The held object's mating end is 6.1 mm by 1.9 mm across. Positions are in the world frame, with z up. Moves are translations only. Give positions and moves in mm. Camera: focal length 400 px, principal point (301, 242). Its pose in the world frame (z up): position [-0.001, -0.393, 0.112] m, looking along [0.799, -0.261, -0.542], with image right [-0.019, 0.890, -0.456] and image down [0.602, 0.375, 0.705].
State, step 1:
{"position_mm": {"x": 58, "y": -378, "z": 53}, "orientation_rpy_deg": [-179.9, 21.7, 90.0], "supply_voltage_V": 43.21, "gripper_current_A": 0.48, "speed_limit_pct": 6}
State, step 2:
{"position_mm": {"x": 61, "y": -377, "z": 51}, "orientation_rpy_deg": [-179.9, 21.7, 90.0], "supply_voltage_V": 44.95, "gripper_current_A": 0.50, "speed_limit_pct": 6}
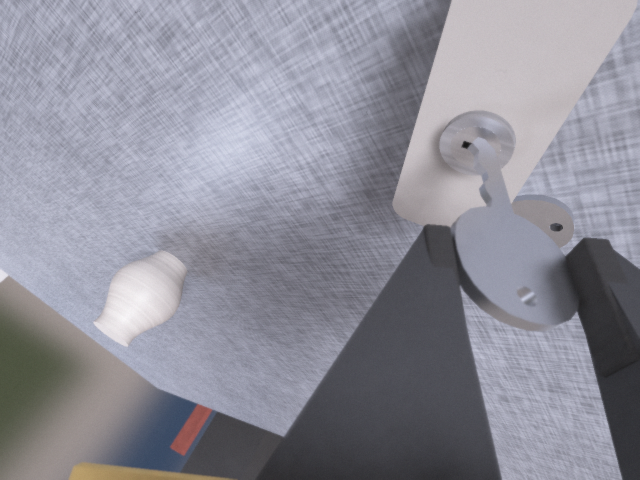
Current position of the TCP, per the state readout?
{"x": 61, "y": -377, "z": 51}
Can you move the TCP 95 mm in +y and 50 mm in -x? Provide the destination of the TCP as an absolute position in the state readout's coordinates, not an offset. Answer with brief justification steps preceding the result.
Now at {"x": 61, "y": -377, "z": 51}
Move by {"x": -50, "y": 95, "z": 0}
x: 61 - 50 = 11
y: -377 + 95 = -282
z: 51 + 0 = 51
=> {"x": 11, "y": -282, "z": 51}
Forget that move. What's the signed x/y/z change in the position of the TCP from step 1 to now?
{"x": 3, "y": 1, "z": -2}
